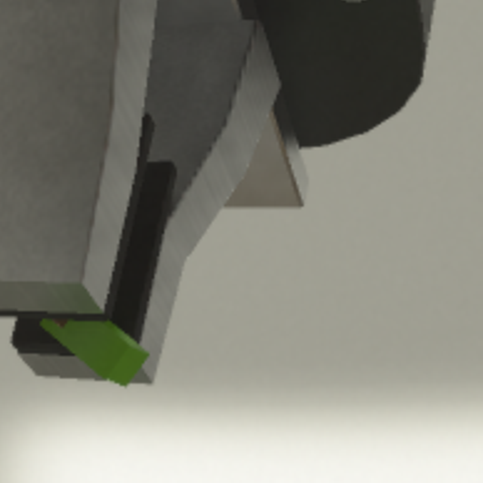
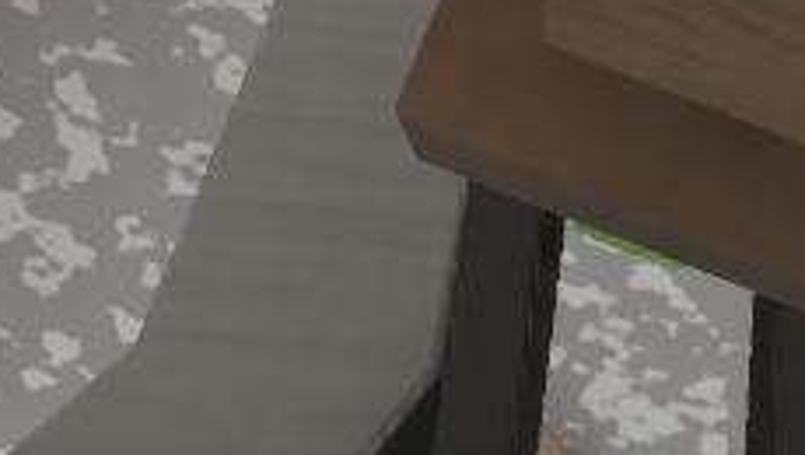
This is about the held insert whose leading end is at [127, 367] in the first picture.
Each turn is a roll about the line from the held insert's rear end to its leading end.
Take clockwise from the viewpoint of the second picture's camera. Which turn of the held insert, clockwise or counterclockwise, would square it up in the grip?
counterclockwise

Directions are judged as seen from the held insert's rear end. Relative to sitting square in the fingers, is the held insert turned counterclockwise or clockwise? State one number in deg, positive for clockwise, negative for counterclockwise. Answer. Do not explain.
16

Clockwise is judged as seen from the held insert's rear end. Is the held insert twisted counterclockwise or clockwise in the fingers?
clockwise

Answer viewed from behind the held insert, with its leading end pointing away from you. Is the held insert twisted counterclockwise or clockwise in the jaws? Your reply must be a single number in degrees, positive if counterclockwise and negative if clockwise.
-16
